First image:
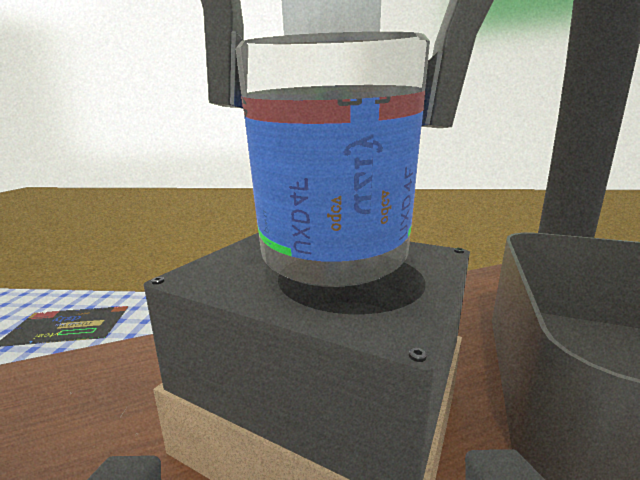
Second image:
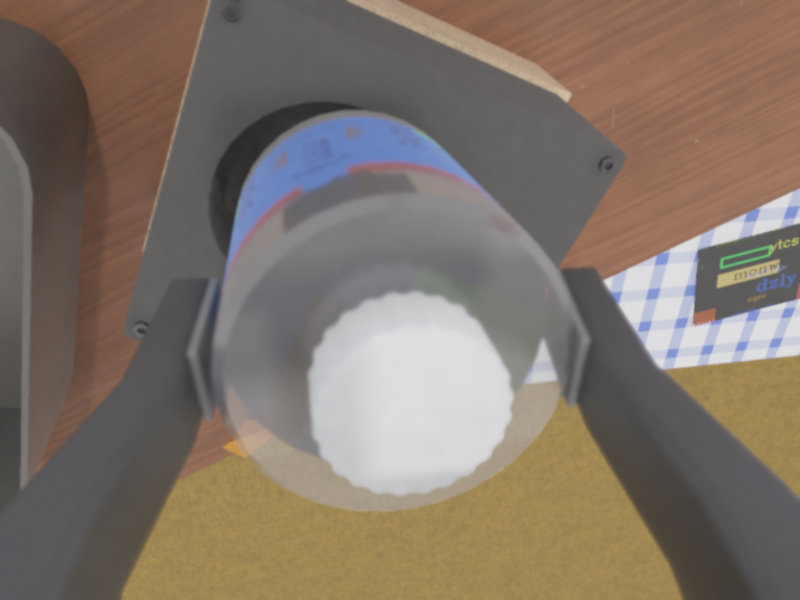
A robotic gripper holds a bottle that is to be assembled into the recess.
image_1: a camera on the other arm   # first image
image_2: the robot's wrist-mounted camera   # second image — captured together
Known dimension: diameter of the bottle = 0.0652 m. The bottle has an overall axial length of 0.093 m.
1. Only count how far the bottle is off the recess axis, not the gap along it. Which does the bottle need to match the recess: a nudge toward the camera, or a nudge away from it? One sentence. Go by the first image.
It needs a nudge away from the camera.

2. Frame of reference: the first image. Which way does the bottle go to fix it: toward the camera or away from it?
Away from the camera, 3 mm.

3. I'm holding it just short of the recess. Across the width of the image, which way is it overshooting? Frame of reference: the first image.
To the left.

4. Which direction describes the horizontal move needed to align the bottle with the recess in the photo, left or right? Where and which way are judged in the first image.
Right

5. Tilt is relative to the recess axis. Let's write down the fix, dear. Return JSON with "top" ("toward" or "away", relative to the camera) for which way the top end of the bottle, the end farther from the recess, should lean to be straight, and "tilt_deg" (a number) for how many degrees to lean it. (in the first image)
{"top": "away", "tilt_deg": 8.7}
